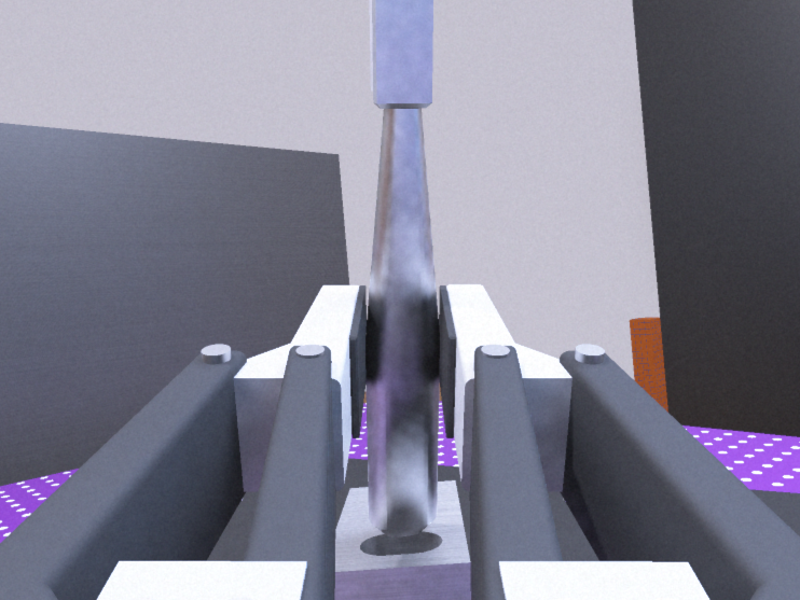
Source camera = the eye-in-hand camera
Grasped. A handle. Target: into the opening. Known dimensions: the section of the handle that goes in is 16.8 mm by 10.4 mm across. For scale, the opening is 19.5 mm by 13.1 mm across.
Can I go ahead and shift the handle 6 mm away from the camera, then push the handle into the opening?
Not yet. That move goes the wrong way. Swing the handle's top 4° left and 19° away from the camera, pivoting on its bottom. Roll it 13° clockwise, as seen from its top. Shift the handle 6 mm toward the camera. Then push it straight in.

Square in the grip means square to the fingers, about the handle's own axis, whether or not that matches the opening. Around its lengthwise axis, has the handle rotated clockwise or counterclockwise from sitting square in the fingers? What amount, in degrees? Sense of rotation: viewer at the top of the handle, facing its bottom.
12° counterclockwise
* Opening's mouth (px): (401,543)
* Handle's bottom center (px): (402,527)
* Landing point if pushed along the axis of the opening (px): (403,532)
